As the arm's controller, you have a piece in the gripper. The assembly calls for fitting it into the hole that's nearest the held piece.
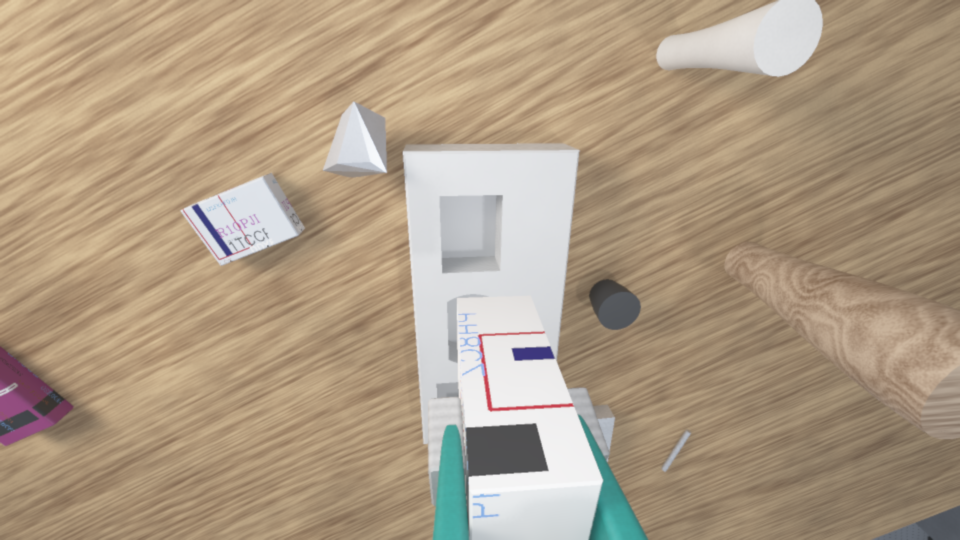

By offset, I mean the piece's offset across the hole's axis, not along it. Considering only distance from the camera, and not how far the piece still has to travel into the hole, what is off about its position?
It is too far from the camera
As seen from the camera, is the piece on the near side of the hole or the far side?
far
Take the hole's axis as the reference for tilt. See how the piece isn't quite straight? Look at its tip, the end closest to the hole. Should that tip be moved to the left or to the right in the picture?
Left
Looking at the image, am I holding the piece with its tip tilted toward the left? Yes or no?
No
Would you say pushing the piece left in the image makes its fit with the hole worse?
Yes
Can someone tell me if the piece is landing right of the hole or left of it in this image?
It's landing left of it.
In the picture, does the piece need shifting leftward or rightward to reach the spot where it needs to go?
It needs shifting rightward.
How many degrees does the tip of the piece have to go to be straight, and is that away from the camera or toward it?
2°, away from the camera
